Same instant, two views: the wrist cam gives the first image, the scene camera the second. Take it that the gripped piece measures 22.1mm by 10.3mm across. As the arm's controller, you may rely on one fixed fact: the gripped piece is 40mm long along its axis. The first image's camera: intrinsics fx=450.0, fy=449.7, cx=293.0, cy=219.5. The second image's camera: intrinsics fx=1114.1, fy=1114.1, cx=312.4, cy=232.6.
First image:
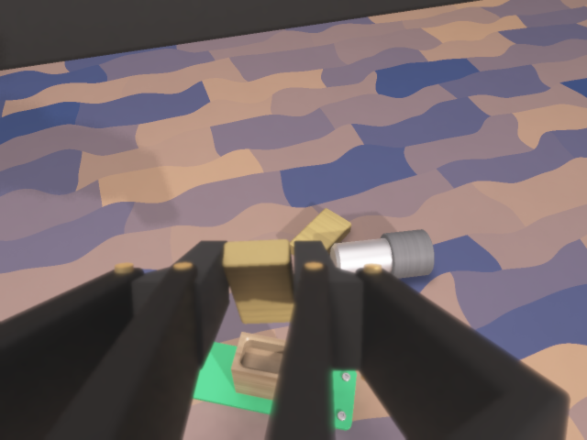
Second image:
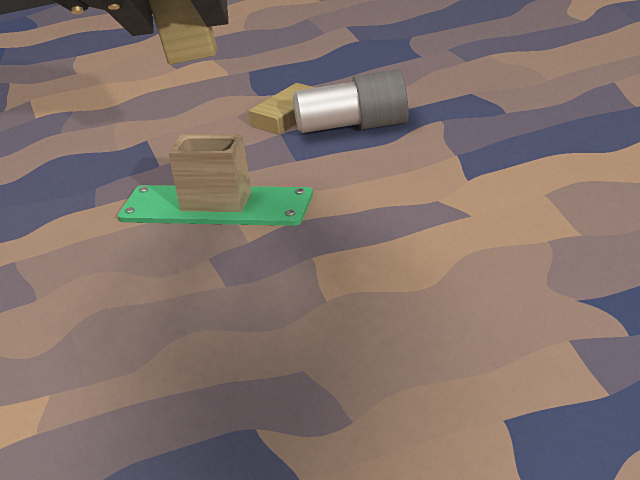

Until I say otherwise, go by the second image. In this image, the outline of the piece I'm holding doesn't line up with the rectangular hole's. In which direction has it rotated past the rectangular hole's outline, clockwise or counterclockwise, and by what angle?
Counterclockwise, 11°.
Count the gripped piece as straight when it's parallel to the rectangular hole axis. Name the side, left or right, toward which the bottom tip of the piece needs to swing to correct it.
left
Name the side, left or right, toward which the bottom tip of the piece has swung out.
right
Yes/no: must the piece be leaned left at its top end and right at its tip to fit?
no
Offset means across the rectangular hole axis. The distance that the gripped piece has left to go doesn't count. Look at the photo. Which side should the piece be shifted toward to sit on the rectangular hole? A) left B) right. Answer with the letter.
A
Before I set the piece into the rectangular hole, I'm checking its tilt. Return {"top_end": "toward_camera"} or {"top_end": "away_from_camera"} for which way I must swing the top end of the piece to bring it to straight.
{"top_end": "toward_camera"}
